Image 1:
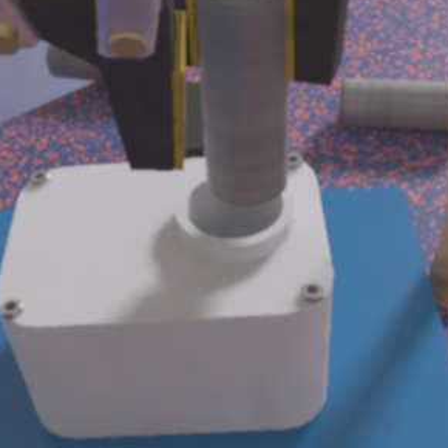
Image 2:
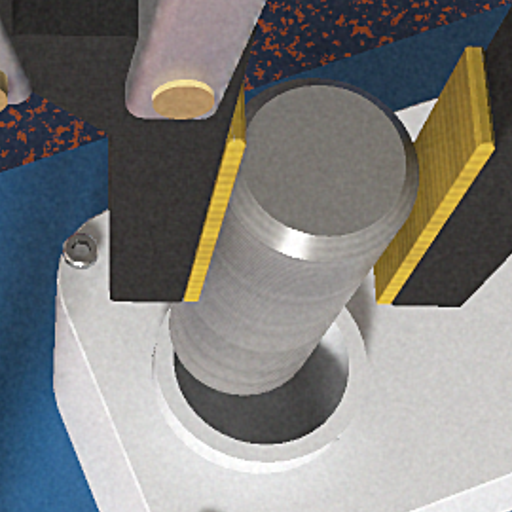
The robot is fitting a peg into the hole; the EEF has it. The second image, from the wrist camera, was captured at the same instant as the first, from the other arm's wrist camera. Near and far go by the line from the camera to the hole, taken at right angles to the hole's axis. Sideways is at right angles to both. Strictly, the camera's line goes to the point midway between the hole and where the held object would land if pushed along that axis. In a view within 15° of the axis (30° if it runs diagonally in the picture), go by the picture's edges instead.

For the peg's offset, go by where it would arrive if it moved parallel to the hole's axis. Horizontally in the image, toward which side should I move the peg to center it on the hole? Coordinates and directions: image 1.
The left.
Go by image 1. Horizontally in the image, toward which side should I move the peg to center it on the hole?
The left.
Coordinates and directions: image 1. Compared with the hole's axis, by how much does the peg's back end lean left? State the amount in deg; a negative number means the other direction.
-1
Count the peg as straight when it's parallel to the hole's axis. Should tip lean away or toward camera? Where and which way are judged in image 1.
away
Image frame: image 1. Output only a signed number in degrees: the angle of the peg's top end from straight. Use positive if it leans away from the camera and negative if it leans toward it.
4
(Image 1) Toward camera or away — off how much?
3 mm toward the camera.
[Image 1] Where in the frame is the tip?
x=247, y=186
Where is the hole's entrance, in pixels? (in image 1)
x=234, y=204
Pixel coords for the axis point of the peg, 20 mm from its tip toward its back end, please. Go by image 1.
x=245, y=114
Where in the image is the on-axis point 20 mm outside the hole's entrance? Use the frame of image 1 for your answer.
x=229, y=139
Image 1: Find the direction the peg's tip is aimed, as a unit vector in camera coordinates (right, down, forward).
[0.07, 0.76, 0.64]
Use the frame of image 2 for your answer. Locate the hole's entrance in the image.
x=261, y=360
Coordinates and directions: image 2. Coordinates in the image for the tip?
x=239, y=329
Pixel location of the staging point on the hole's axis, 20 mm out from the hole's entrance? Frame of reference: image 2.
x=288, y=303
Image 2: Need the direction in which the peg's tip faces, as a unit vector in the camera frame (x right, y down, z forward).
[0.00, 0.26, 0.97]
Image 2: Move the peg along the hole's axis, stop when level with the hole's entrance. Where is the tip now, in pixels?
x=230, y=350
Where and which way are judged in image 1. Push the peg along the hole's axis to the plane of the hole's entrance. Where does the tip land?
x=248, y=211
